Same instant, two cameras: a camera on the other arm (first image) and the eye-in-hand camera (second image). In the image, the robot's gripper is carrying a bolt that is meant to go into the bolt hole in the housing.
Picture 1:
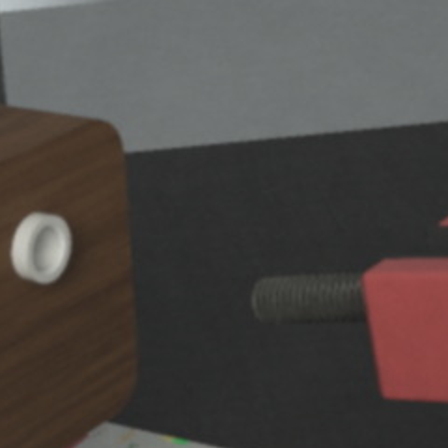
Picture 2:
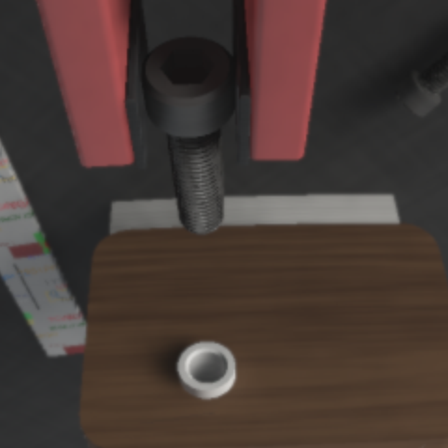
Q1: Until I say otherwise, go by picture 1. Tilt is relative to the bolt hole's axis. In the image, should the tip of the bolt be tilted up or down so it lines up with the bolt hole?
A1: up

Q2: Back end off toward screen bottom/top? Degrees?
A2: Toward screen top, 12.0°

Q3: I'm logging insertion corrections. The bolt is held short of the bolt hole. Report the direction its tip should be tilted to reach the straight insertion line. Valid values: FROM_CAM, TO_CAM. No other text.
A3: TO_CAM

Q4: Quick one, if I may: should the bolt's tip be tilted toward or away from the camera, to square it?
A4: Toward
